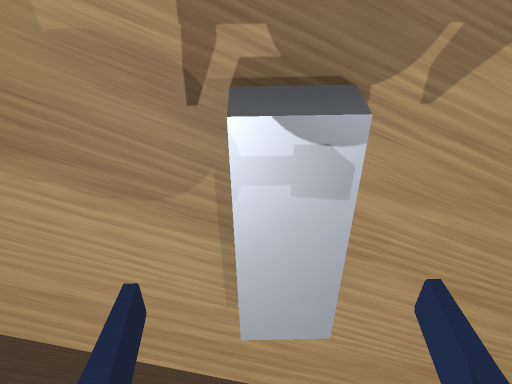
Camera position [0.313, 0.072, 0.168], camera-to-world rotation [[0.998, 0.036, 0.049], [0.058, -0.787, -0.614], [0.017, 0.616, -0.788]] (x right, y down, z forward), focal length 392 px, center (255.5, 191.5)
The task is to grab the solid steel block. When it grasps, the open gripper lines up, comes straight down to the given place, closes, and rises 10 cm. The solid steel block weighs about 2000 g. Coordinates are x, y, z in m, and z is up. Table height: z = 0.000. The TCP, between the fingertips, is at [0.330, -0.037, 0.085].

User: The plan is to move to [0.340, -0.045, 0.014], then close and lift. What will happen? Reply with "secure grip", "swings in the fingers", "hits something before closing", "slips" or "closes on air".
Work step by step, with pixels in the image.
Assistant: Open fingertips: [195, 189] and [385, 187]
Their height above the table: 0.014 m
Way in: clear.
The fingers overlap it by 0.015 m from their tips.
Width at the pads: 0.056 m
Once gripped, the pads press on it head-on.
Weight: about 2000 g
Center of mass: [288, 234], 0.031 m horizontally from the middle of where it's gripped
That's more twist than the pads can resist.
Answer: swings in the fingers

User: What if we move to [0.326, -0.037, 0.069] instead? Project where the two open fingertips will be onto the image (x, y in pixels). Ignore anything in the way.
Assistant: [142, 261] and [395, 257]
